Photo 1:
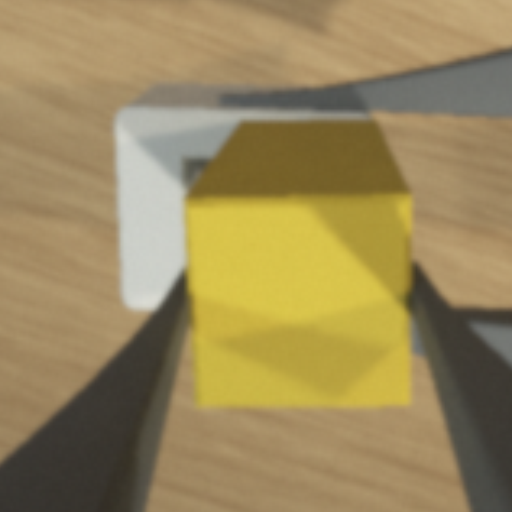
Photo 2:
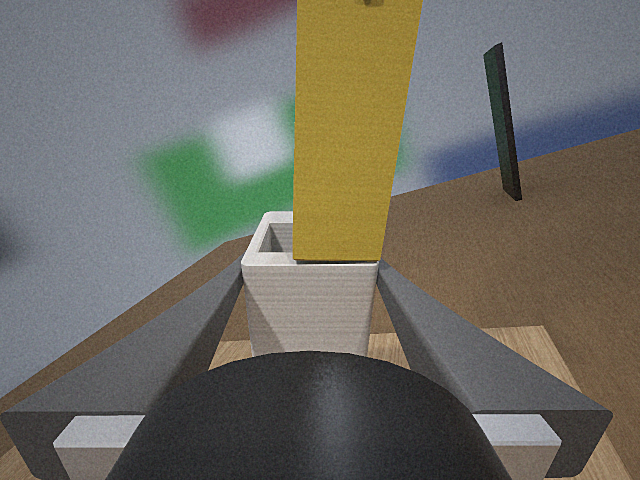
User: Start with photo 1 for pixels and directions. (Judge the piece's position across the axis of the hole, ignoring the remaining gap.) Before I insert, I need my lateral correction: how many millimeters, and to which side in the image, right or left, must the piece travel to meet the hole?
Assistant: 14.6 mm, left
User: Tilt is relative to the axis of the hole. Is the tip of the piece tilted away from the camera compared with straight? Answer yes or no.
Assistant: yes
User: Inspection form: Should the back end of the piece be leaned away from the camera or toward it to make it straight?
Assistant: The back end should be leaned 2.3° away from the camera.
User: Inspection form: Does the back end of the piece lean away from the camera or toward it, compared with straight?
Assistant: The back end leans 2.3° toward the camera.
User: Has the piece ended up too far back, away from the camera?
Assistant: No
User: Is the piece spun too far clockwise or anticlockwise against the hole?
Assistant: anticlockwise
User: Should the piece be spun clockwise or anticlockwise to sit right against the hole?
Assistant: clockwise
